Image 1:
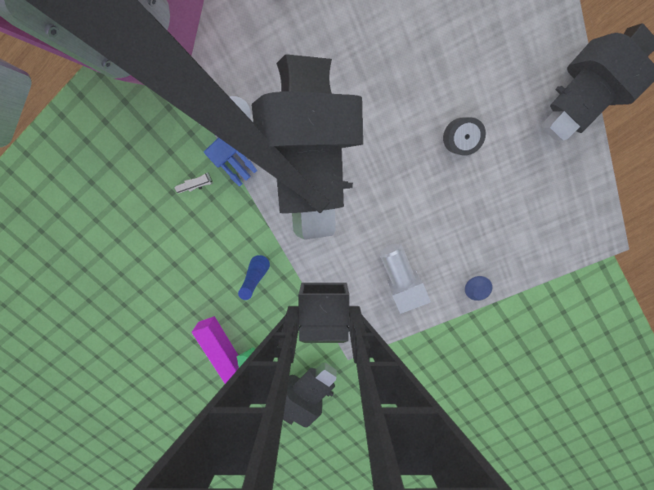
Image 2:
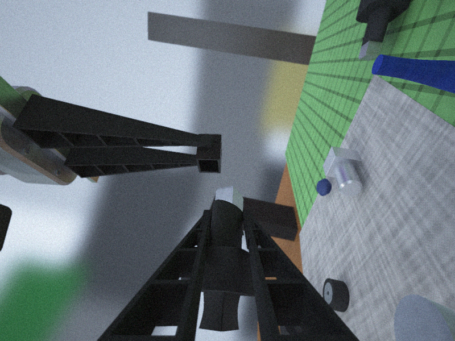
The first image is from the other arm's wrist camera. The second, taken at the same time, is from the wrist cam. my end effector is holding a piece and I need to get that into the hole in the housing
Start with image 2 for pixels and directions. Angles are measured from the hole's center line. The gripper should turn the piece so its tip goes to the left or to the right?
So the tip goes to the left.
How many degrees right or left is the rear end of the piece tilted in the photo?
2° left.
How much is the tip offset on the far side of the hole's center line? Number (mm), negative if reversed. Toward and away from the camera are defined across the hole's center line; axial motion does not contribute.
-5.9
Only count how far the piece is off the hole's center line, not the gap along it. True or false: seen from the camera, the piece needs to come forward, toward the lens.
False
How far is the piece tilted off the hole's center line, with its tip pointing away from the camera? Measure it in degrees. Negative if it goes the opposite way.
3
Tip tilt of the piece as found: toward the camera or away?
As found, the tip is tilted 3° away from the camera.
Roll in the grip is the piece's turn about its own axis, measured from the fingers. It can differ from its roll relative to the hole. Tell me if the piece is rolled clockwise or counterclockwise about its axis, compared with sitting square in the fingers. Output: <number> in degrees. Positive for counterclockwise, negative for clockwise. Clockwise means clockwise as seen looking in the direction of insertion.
25
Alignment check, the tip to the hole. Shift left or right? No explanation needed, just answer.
left
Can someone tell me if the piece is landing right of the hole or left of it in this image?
It's landing right of it.
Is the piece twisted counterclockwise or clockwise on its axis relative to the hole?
counterclockwise
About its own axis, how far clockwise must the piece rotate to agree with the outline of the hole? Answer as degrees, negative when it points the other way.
26
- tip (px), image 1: [314, 235]
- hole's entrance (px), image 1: [324, 288]
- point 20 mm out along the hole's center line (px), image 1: [324, 246]
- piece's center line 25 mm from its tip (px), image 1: [311, 185]
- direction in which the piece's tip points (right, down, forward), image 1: [0.05, 0.97, 0.23]
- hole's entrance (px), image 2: [208, 166]
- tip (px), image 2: [230, 191]
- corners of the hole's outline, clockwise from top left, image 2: [198, 160], [217, 160], [218, 172], [201, 171]
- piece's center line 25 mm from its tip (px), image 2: [227, 226]
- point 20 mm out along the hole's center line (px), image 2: [206, 190]
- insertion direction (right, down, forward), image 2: [0.04, -0.89, 0.45]
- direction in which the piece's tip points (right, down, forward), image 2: [0.08, -0.86, 0.50]
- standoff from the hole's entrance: 21.9 mm
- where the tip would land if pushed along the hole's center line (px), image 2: [231, 164]
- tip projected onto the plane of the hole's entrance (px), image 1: [314, 277]
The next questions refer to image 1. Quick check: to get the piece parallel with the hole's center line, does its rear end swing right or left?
right
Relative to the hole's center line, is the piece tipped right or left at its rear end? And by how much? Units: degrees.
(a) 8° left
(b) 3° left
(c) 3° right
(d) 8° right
b
